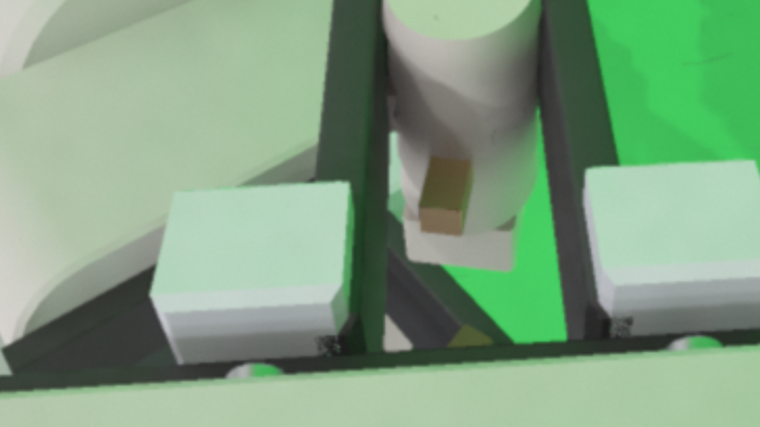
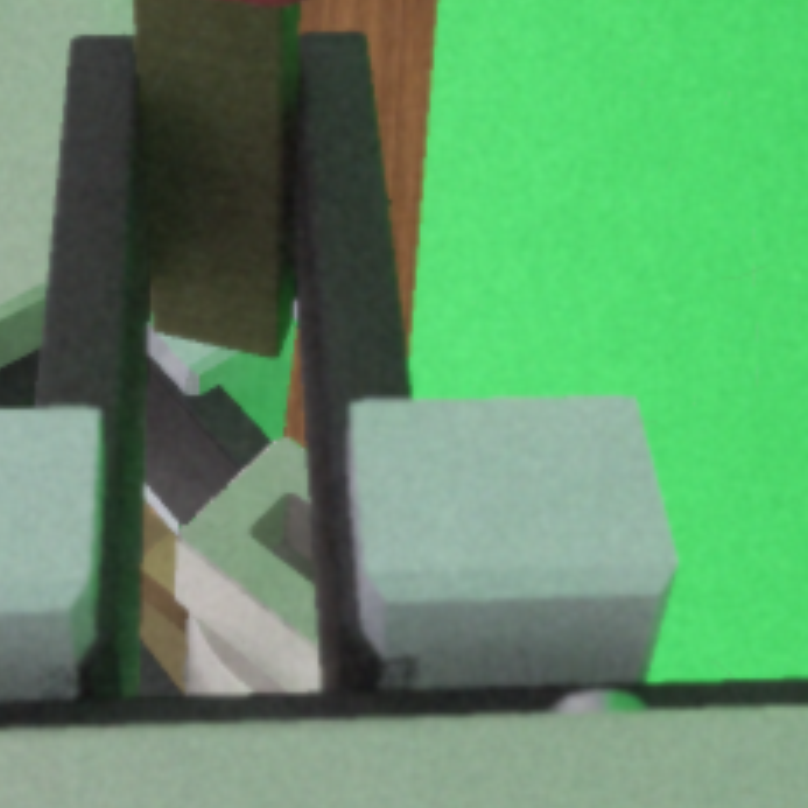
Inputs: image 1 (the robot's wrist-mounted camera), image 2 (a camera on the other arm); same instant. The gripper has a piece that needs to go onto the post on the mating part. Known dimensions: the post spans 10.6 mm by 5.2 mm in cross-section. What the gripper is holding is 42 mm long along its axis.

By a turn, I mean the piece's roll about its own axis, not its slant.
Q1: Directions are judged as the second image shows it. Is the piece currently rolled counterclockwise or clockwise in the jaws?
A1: Counterclockwise

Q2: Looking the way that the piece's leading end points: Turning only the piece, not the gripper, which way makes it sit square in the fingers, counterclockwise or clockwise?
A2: Counterclockwise

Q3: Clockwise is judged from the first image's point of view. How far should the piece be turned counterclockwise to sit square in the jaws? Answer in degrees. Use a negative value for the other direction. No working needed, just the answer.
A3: 12

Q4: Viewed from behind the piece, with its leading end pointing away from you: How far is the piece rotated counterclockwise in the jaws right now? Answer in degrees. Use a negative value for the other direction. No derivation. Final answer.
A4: -12
